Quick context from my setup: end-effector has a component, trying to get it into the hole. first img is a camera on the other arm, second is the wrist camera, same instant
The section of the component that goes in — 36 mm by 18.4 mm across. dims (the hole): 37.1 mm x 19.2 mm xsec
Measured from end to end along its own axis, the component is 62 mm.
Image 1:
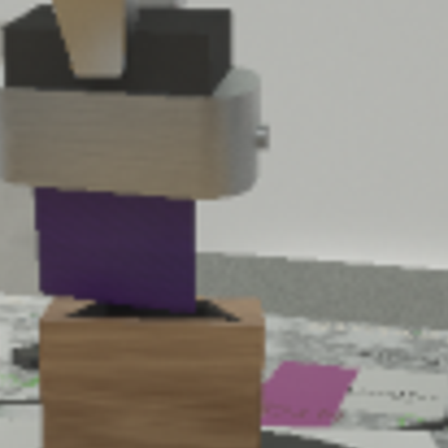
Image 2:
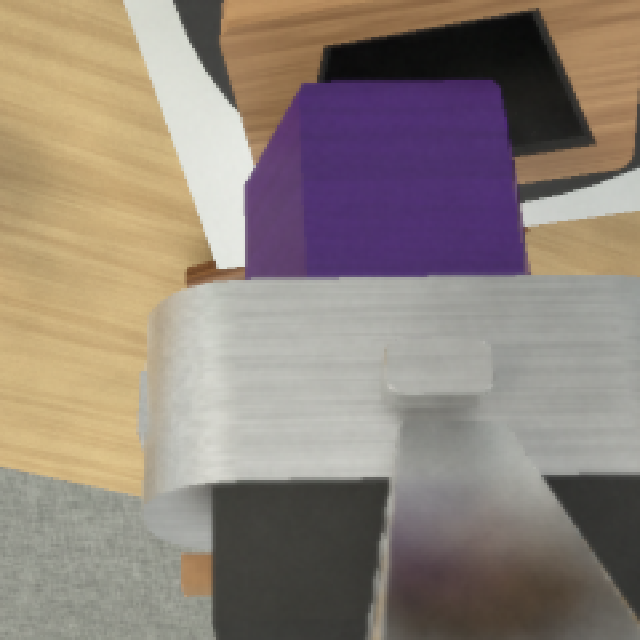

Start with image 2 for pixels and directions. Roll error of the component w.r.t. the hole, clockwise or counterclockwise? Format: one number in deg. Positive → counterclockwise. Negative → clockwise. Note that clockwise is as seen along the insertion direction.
-13
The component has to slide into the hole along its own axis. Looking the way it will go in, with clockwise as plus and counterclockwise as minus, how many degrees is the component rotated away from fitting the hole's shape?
+13°
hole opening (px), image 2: (436, 102)
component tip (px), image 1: (128, 287)
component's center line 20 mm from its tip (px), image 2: (400, 271)
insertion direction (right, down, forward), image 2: [0.02, -0.81, 0.59]
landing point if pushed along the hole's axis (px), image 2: (387, 105)
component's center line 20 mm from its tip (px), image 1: (126, 205)
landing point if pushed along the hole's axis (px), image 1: (128, 307)
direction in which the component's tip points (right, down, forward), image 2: [-0.02, -0.93, 0.36]
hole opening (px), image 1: (154, 308)
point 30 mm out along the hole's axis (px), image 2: (457, 273)
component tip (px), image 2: (389, 129)
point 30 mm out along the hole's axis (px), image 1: (155, 177)
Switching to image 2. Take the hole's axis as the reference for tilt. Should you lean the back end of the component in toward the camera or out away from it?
toward
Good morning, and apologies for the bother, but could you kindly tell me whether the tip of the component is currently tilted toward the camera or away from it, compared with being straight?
Toward
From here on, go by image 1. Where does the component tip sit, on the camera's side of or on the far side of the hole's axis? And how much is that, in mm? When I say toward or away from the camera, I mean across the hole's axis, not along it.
far side, 1 mm
